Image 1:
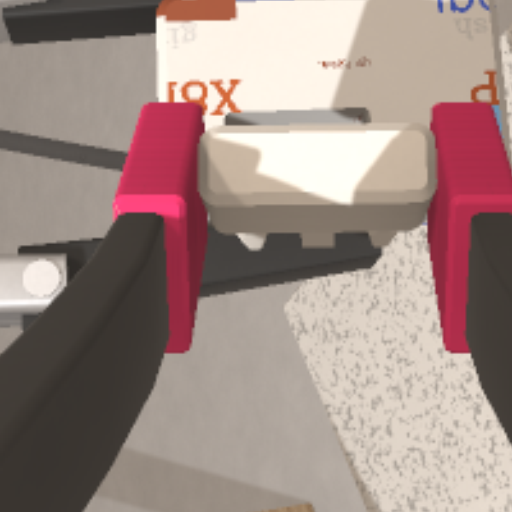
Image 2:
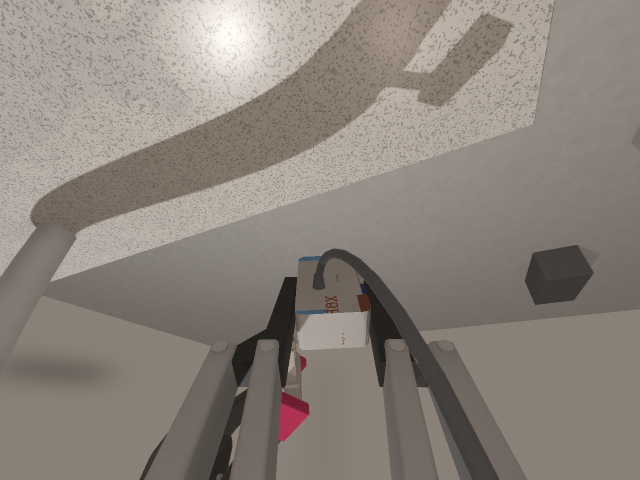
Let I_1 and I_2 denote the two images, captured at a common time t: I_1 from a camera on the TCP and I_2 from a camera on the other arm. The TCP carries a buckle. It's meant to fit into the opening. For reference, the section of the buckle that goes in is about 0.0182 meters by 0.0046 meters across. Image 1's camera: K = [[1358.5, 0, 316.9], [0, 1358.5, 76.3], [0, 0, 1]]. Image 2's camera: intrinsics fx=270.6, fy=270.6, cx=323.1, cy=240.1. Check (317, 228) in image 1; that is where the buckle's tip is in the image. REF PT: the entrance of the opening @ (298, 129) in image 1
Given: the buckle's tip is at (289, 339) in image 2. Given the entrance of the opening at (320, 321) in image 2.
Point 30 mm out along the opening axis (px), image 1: (315, 58)
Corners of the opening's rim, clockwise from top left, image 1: (223, 112), (369, 107), (372, 146), (225, 152)
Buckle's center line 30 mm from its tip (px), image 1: (317, 171)
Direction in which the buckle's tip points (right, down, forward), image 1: [0.00, 0.29, 0.96]
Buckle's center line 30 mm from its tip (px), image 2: (293, 386)
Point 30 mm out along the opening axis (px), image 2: (321, 367)
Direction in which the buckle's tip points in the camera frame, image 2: [-0.03, -0.94, -0.35]
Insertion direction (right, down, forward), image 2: [-0.02, -0.91, -0.42]
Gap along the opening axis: 10.7 mm
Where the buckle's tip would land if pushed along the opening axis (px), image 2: (287, 321)
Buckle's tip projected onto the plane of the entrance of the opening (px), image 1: (311, 243)

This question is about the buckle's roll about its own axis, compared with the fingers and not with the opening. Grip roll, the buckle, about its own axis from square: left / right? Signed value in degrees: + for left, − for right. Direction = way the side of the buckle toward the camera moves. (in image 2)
1

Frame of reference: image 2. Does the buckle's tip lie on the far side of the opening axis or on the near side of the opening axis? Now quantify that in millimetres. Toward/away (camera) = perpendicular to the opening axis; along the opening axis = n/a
Far side, 1.7 mm

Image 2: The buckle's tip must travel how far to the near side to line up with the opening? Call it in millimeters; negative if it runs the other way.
1.7

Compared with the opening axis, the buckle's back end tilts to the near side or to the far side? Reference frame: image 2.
Near side
